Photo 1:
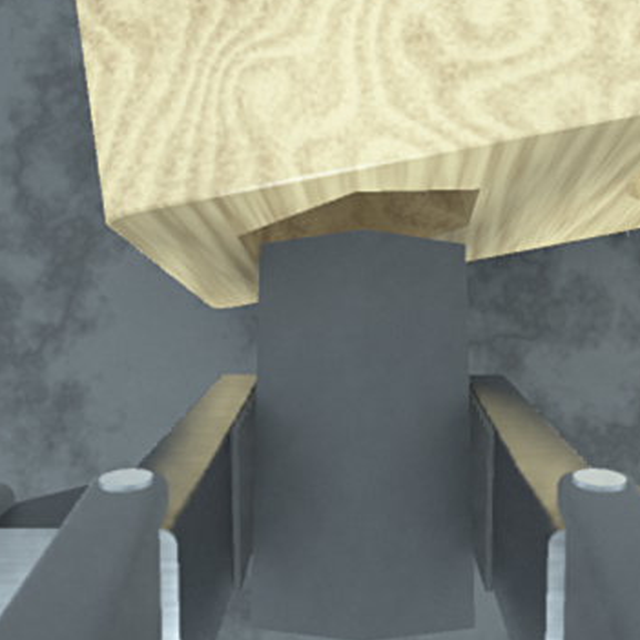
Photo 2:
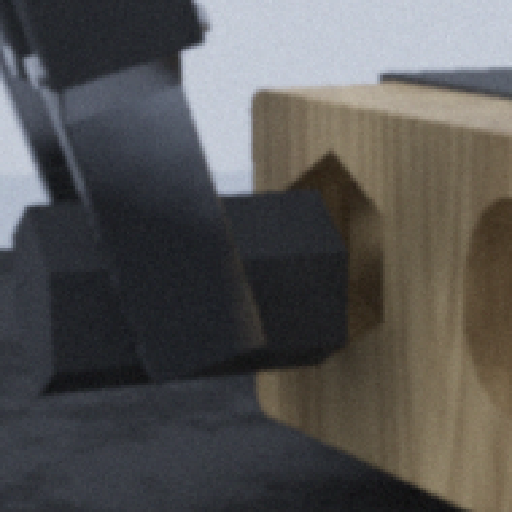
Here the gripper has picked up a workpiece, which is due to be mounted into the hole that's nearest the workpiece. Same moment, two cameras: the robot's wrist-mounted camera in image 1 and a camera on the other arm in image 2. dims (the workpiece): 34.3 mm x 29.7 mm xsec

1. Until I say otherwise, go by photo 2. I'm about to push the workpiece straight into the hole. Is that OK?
Not yet. Tilt the workpiece's tail end 3° down in the image and 10° towards the camera, pivoting on its tip. Roll it 2° counterclockwise, as seen from its tail end. Move the workpiece 4 mm up in the image. Then slide it straight in.
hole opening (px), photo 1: (361, 230)
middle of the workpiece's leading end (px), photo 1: (362, 257)
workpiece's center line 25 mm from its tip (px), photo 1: (362, 421)
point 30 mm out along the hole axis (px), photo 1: (400, 430)
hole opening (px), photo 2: (332, 254)
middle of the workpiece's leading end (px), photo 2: (318, 279)
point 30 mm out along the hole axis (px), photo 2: (187, 271)
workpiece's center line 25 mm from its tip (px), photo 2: (187, 289)
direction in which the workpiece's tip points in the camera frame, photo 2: [0.87, -0.11, 0.48]
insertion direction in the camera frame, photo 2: [0.76, -0.16, 0.63]
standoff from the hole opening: 3 mm
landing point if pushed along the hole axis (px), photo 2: (331, 277)
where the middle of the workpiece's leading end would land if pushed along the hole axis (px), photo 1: (359, 238)
